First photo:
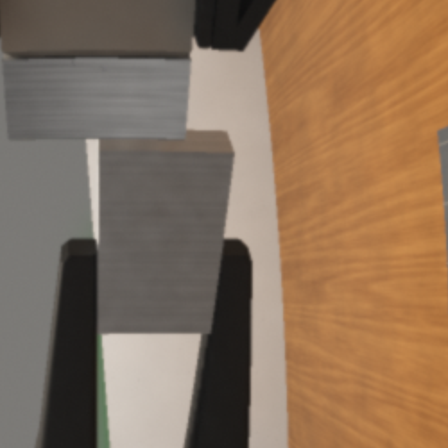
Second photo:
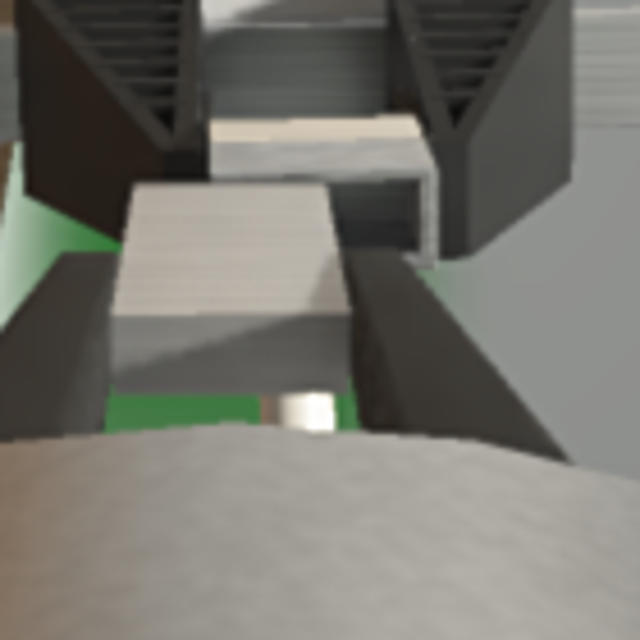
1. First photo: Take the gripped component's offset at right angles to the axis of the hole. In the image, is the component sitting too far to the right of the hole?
Yes

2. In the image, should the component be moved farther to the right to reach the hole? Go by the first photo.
No

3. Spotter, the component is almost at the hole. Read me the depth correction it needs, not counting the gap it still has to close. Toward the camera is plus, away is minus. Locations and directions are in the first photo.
+2.7 mm

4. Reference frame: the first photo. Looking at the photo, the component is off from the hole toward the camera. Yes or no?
No

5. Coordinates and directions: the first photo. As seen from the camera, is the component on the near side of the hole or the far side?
far
